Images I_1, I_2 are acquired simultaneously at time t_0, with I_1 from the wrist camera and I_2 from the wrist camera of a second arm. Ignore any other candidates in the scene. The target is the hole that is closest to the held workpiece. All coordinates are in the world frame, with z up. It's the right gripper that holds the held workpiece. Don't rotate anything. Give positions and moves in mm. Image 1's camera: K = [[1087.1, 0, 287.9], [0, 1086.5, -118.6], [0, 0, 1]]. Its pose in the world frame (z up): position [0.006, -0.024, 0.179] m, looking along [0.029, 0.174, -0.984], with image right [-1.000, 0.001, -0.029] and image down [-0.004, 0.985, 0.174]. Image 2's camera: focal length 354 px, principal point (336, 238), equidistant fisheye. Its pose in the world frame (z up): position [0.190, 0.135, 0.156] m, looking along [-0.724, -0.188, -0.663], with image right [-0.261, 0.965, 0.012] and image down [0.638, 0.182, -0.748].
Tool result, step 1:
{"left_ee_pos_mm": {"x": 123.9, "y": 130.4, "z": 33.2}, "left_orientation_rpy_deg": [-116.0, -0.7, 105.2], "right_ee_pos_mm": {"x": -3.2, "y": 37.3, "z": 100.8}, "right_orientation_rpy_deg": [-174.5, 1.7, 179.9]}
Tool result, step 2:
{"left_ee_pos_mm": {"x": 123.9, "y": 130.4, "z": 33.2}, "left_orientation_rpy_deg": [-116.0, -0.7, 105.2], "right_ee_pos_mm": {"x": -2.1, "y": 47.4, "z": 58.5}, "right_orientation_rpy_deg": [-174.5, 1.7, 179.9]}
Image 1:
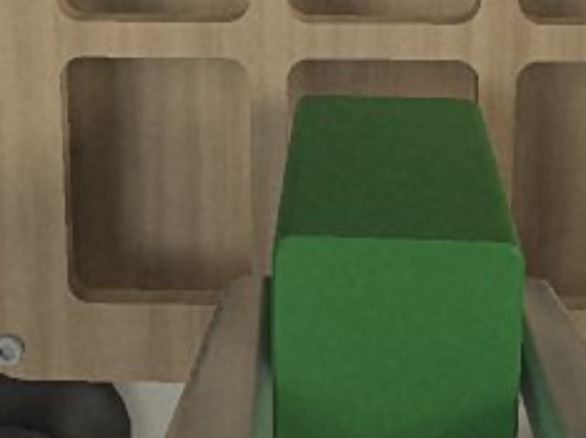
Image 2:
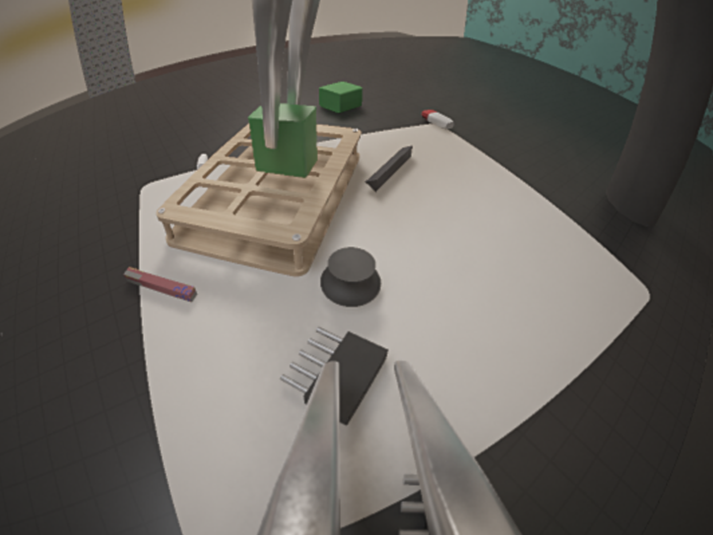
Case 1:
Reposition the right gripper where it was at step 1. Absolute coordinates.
{"x": -3.2, "y": 37.3, "z": 100.8}

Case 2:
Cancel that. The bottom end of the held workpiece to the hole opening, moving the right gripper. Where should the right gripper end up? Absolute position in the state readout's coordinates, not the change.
{"x": -2.1, "y": 47.4, "z": 47.5}

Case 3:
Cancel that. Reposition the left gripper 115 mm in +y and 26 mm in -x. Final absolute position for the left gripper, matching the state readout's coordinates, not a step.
{"x": 97.9, "y": 245.4, "z": 33.2}
